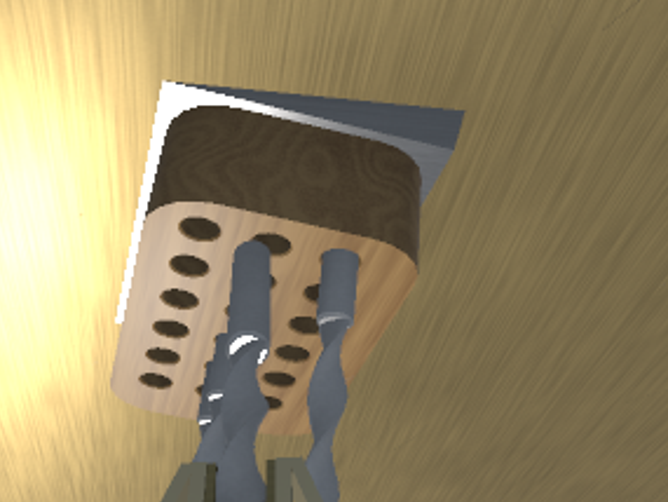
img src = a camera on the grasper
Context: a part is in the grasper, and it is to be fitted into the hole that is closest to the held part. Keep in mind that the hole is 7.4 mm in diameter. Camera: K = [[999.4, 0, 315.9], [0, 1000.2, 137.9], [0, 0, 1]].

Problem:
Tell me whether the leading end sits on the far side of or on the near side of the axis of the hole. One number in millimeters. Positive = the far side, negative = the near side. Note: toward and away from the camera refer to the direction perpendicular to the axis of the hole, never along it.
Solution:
-2

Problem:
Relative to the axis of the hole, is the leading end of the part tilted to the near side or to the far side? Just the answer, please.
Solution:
far side

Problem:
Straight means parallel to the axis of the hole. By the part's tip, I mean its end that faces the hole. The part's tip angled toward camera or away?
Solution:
away

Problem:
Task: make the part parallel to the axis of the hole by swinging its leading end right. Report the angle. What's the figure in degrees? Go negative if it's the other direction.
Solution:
3

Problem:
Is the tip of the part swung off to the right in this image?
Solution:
No.
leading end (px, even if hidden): (252, 255)
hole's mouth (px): (270, 245)
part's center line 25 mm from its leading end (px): (248, 331)
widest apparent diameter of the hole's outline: 40 px
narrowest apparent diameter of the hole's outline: 22 px
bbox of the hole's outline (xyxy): [251, 234, 290, 256]
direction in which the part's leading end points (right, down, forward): [-0.04, -0.38, 0.93]
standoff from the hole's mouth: 4 mm
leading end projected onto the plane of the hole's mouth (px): (255, 236)
